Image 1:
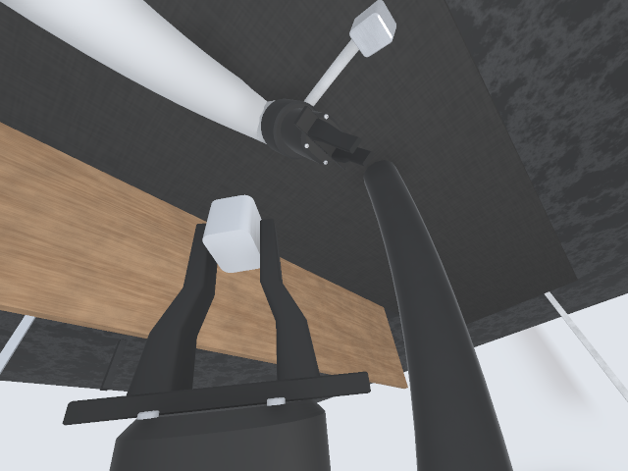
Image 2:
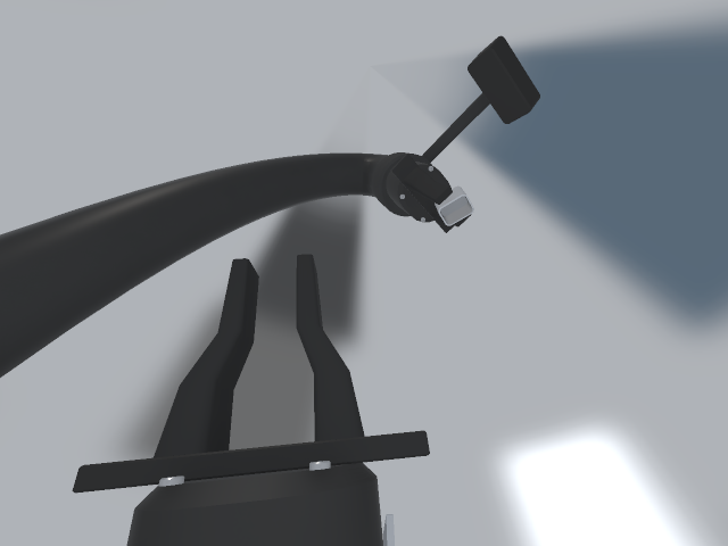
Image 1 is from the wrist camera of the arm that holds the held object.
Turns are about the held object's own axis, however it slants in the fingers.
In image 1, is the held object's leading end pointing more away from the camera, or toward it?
Away
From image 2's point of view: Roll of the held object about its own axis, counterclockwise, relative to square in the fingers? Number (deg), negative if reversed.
-8
